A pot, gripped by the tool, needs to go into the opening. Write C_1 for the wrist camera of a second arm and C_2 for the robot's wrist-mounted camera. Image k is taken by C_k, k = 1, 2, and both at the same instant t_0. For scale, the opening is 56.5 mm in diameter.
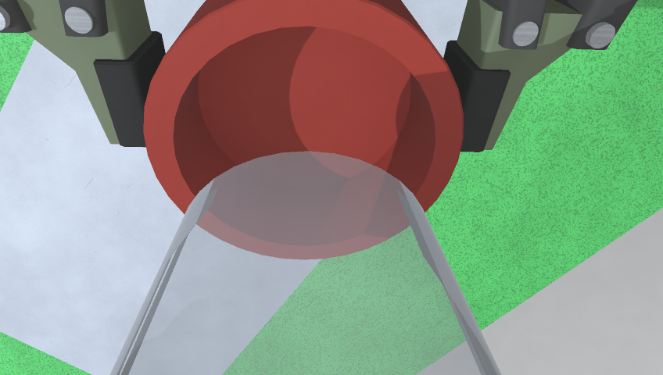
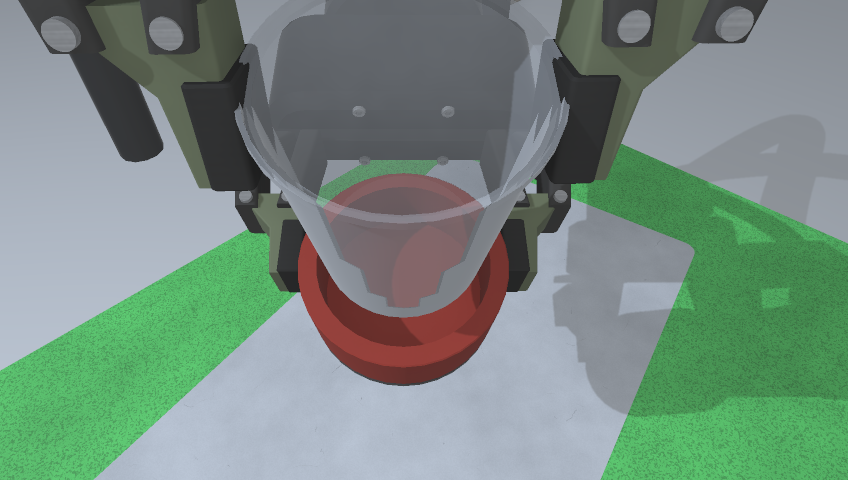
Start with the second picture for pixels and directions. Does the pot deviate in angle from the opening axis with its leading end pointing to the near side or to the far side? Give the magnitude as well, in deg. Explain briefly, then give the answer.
If it were straight, the pot would be seen about 26° from end-on
It's seen about 26° from end-on
Its back end leans 26 - 26 = 0°
So: 0 degrees

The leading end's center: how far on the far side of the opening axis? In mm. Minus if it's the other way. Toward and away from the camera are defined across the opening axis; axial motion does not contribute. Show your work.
The second picture: leading end at (403, 241), opening at (403, 260)
The first picture: leading end at (306, 252), opening at (306, 158)
Let g be the gap along the axis, d the offset away from the second picture's camera, and s the offset to the right in the second picture
s ≈ 0.0 mm
In the second picture it looks 5.4 mm out along the axis: 0.41 g + 0.91 d = 5.4
In the first picture it looks 17.0 mm out along the axis: 0.58 g - 0.82 d + 0.01 s = 17.0
Solving: g = 23.0 mm, d = -4.4 mm
So: -4.4

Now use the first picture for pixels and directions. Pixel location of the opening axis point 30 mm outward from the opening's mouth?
(306, 266)

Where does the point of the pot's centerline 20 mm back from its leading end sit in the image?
(306, 359)

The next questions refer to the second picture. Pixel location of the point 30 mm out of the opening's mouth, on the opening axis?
(403, 215)

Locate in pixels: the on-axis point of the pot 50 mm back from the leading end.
(402, 124)

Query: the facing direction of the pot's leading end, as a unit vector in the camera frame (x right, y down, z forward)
[-0.01, 0.45, 0.89]

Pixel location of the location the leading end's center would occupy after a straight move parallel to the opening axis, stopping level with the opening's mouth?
(403, 273)

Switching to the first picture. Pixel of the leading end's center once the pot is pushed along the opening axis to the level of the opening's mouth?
(305, 174)
